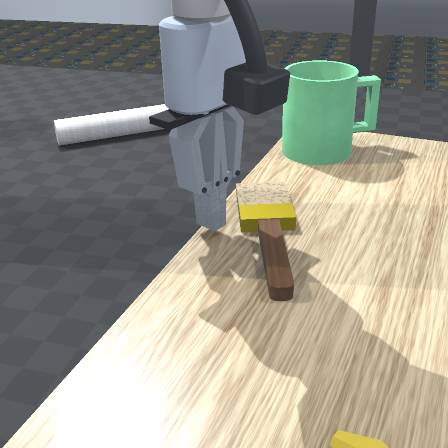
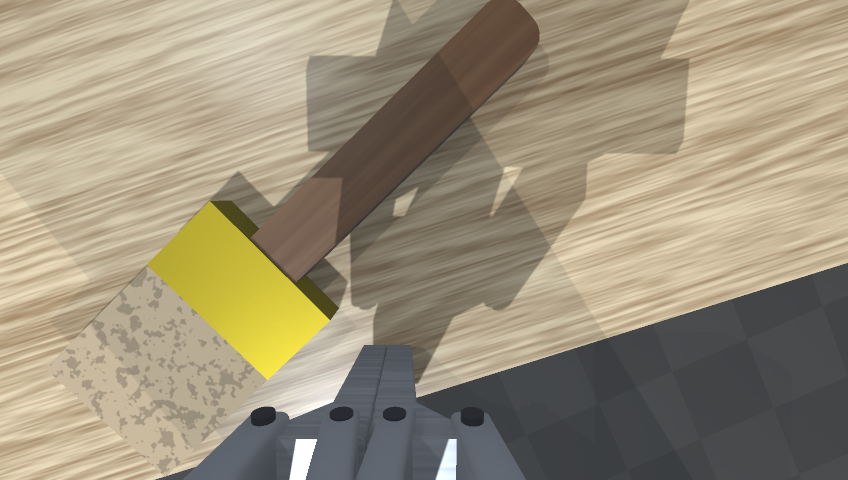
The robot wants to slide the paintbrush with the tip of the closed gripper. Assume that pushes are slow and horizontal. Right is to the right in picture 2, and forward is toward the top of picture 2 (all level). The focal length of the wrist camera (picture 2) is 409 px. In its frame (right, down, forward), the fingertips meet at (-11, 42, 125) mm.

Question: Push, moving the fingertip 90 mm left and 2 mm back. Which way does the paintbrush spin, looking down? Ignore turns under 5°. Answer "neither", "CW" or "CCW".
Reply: CW
